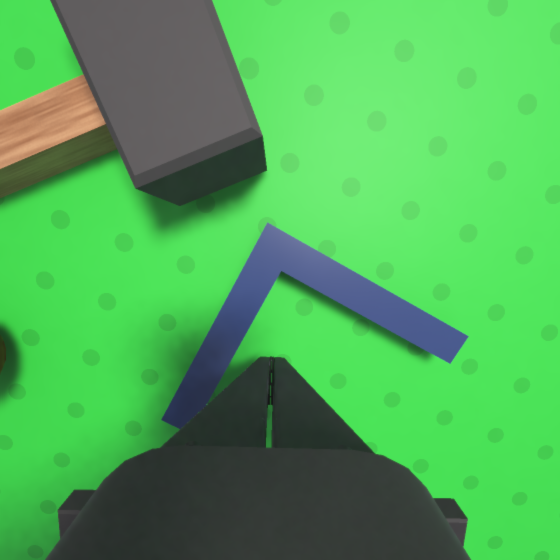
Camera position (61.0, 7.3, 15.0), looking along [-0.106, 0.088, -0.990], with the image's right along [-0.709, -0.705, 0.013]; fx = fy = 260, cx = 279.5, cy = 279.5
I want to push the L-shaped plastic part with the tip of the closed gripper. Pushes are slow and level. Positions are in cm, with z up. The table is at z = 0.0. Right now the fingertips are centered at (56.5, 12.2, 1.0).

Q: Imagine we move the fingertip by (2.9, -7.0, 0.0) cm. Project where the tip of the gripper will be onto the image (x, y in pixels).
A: (326, 238)

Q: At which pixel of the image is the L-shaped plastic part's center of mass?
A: (294, 316)

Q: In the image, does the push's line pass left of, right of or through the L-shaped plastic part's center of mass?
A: Through it

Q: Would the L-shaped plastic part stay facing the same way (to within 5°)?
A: Yes
